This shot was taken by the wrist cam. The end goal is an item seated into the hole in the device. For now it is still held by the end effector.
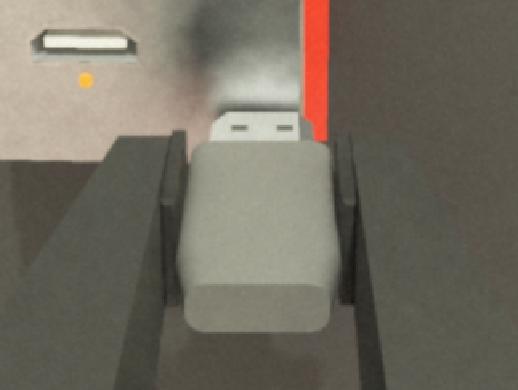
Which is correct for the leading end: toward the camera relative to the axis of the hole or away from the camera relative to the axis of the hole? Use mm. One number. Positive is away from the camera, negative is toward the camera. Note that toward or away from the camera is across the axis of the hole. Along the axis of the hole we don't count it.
5.4

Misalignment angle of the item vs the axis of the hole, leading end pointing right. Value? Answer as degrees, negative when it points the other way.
-1.5

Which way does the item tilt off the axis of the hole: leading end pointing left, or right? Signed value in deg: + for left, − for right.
1.5

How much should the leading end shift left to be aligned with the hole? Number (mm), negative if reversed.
26.4
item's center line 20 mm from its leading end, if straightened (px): (254, 219)
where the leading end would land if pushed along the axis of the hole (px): (263, 120)

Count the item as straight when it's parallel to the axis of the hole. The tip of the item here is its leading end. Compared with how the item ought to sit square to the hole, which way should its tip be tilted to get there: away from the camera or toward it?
Toward it
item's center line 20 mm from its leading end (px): (260, 215)
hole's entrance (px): (83, 45)
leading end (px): (262, 126)
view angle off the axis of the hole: 31.3°
